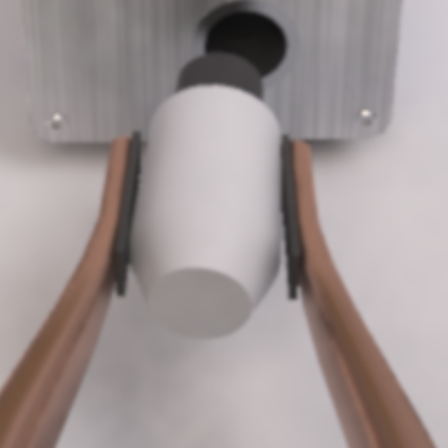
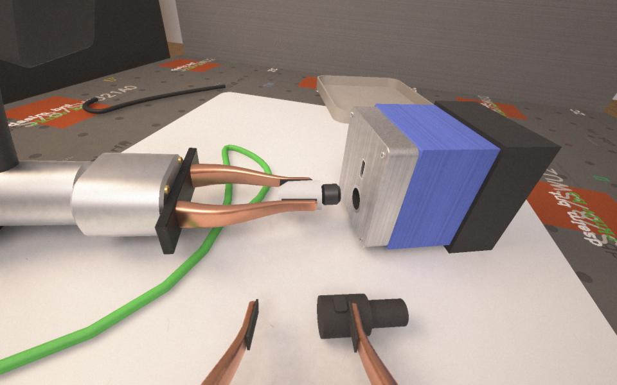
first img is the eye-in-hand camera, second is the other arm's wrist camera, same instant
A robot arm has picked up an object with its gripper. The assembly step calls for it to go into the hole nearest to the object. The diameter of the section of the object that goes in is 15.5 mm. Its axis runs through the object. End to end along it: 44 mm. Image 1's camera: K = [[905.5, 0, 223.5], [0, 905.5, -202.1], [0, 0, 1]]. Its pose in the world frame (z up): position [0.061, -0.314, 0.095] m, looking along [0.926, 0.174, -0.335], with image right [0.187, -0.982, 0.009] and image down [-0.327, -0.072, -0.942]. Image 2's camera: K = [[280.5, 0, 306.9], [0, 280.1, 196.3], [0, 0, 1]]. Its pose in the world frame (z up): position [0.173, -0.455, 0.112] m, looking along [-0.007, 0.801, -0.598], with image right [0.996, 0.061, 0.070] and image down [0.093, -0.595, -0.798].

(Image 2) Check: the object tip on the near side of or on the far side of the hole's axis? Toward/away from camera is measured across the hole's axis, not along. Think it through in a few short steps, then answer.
Image 2: leading end at (339, 193), hole at (355, 198)
Image 1: leading end at (220, 78), hole at (245, 46)
Let g be the gap along the axis, d the offset away from image 2's camera, and s the offset downward in image 2
s ≈ -3.9 mm
In image 2 it looks 11.6 mm out along the axis: 0.94 g + 0.33 d = 11.6
In image 1 it looks -4.9 mm across the axis (right is positive): -0.85 d + 0.53 s = -4.9
Solving: g = 11.2 mm, d = 3.3 mm
Final answer: Far side
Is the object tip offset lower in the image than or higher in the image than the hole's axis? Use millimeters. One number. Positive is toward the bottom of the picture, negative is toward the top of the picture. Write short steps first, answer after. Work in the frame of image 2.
Leading end at (339, 193), hole at (355, 198)
Gap along the axis ≈ 11.1 mm
Pushed straight in, it lands at (354, 193)
Its miss has a component of 5.4 px toward the top of the picture
Scale that way ≈ 1.37 px/mm
Offset = 5.4 / 1.37 = 3.9 mm
Final answer: -3.9
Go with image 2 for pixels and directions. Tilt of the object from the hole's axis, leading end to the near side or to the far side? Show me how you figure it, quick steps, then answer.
If it were straight, the object would be seen about 74° from end-on
It's seen about 81° from end-on
Its tail end leans 81 - 74 = 7° to the far side, so its leading end points to the near side
Final answer: Near side
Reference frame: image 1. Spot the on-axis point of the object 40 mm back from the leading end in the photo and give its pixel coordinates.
(201, 277)
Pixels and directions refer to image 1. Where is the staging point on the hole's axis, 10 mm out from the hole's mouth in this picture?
(248, 79)
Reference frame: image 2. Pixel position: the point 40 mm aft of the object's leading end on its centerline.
(284, 196)
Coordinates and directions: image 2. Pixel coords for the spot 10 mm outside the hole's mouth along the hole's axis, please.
(342, 199)
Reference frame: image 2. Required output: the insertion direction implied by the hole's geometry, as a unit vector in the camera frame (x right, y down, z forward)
[0.99, -0.04, 0.17]
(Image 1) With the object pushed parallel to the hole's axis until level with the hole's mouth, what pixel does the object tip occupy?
(219, 42)
